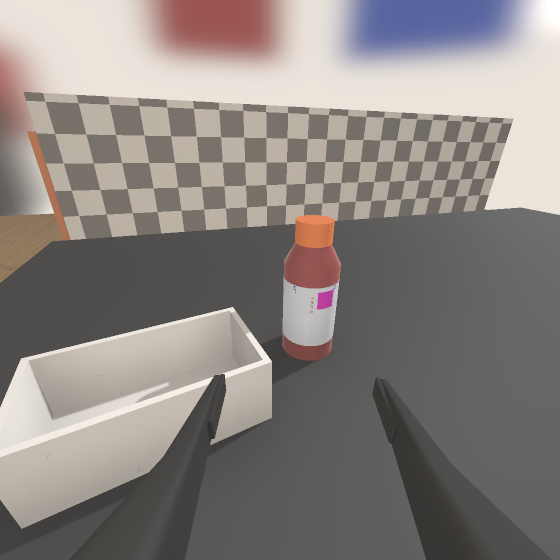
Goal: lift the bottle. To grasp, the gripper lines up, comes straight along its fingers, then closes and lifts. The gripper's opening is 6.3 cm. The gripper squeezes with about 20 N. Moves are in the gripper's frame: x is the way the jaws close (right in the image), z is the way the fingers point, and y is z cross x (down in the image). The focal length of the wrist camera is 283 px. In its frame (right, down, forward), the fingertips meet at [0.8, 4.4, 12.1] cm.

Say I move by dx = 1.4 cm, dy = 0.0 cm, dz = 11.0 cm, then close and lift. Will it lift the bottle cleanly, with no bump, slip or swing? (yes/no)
yes

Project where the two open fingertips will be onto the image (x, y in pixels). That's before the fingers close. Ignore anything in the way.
[270, 274] and [352, 276]

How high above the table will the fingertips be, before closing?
6.9 cm

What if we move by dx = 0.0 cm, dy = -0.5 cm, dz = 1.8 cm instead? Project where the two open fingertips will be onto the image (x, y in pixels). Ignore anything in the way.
[232, 346] and [364, 349]

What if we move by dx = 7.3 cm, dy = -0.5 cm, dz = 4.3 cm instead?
[371, 320] and [486, 322]

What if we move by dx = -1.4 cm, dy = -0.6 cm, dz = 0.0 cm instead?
[191, 370] and [342, 374]

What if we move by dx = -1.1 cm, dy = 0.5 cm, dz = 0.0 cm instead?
[201, 389] and [346, 393]

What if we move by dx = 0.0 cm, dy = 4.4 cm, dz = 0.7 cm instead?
[234, 434] and [356, 437]

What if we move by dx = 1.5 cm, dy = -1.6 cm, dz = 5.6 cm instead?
[268, 288] and [377, 290]

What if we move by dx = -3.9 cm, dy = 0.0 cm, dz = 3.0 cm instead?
[163, 336] and [283, 339]

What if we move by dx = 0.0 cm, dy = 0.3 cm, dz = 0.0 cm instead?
[226, 387] and [372, 390]
